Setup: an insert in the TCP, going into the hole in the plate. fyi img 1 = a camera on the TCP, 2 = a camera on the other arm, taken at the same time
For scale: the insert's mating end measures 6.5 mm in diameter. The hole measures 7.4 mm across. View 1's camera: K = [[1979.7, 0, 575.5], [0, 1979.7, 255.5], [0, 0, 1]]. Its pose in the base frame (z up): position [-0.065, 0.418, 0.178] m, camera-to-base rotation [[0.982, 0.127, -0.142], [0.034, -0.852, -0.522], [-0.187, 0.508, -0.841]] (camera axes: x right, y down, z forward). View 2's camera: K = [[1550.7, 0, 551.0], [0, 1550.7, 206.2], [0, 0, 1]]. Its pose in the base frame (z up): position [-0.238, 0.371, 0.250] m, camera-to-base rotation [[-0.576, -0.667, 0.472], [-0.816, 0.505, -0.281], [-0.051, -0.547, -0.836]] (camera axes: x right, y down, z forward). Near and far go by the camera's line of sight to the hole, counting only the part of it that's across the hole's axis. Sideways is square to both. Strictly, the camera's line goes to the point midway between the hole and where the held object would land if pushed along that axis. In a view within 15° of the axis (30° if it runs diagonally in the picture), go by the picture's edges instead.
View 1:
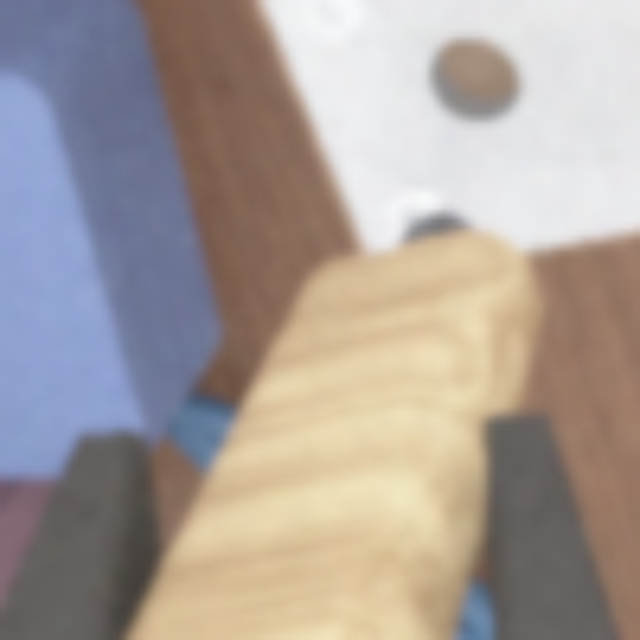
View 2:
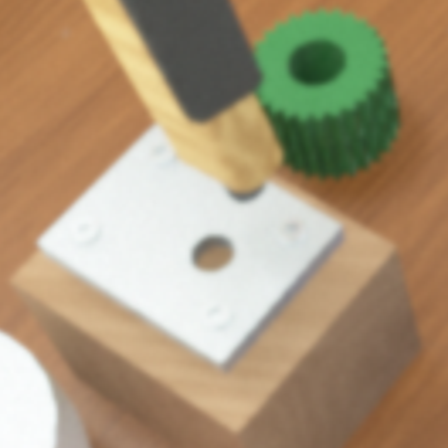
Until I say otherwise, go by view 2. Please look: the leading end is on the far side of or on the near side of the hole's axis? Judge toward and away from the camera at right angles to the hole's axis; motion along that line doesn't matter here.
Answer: Far side
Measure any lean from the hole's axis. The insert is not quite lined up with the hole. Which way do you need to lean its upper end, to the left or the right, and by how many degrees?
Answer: To the right, 4.5°
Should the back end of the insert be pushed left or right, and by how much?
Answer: Right, 4.5°
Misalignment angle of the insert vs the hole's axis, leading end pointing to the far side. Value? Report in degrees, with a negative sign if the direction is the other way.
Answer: -3.2
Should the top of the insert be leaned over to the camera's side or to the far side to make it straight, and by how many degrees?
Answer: To the camera's side, 3.2 degrees.
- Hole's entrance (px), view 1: (474, 80)
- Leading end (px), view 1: (443, 248)
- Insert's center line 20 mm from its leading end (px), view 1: (390, 385)
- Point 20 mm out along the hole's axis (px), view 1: (407, 206)
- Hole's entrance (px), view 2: (212, 253)
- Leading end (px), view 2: (246, 186)
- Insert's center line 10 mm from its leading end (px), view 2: (226, 148)
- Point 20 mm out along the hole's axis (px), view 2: (180, 182)
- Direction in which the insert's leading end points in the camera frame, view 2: [0.15, 0.56, 0.82]
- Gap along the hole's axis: 10.6 mm
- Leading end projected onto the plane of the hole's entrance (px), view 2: (261, 223)
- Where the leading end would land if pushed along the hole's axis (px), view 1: (476, 181)
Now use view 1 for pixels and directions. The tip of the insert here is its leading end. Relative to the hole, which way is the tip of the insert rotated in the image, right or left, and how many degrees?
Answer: Left, 2.1 degrees
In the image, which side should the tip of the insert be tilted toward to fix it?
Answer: Right
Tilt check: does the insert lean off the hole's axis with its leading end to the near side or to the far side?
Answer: Far side
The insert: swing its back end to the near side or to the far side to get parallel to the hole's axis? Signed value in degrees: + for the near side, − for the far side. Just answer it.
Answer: -5.1
